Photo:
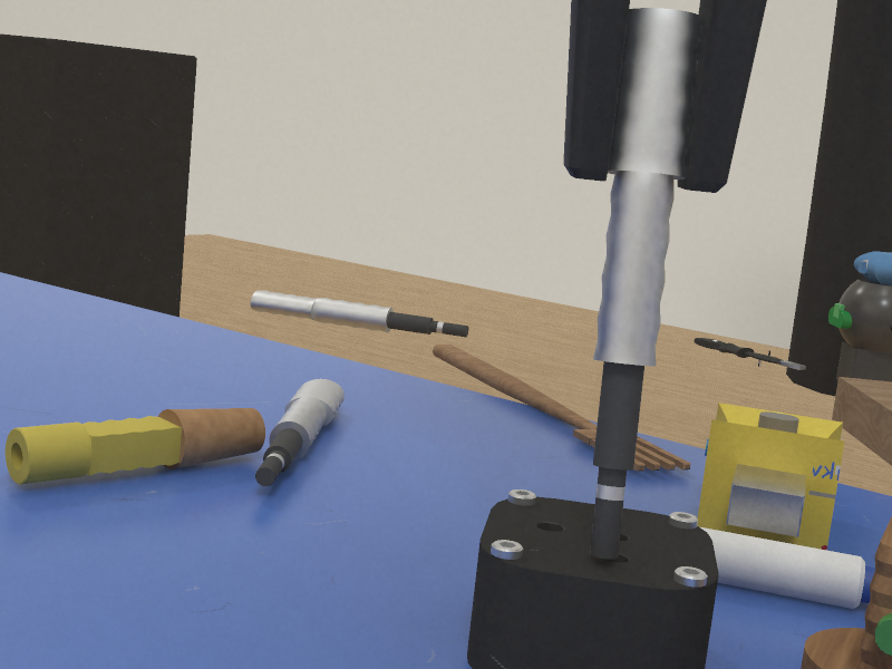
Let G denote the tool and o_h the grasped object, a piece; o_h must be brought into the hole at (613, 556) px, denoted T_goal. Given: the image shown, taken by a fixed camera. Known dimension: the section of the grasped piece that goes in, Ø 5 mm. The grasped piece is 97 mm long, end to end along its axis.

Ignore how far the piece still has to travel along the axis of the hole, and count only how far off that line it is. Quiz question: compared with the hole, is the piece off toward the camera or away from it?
Toward it
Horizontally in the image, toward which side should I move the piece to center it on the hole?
The right.
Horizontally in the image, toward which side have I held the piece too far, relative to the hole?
The left.
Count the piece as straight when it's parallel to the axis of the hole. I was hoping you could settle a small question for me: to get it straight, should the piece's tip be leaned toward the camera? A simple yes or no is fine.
No
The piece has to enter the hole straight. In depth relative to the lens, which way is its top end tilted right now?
Away from the lens
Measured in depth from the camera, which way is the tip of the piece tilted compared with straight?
Toward the camera
